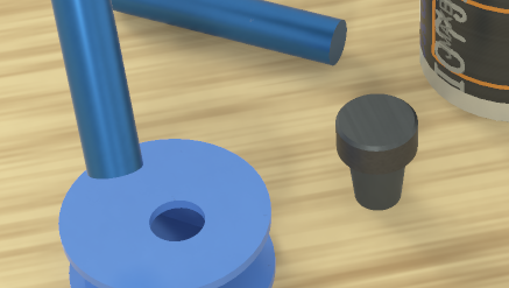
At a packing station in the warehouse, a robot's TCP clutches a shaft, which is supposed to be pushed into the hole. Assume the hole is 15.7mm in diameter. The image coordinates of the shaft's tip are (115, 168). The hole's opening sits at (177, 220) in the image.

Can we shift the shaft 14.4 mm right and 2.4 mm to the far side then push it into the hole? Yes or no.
No. Swing the shaft's upper end 2° right and 26° to the near side, pivoting on its tip. Then make that move, and slide it straight in.
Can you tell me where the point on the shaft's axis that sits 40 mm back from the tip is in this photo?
(86, 24)
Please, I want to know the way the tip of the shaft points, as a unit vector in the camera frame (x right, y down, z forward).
[0.14, 0.92, 0.36]
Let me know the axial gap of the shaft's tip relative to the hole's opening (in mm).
26.1 mm
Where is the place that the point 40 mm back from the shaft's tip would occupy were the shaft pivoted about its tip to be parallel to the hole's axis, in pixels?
(96, 56)
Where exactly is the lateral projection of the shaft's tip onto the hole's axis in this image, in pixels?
(168, 154)
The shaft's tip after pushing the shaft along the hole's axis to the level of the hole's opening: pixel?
(126, 234)
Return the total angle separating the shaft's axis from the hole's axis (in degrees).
27°
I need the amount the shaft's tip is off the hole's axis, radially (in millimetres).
14.6 mm
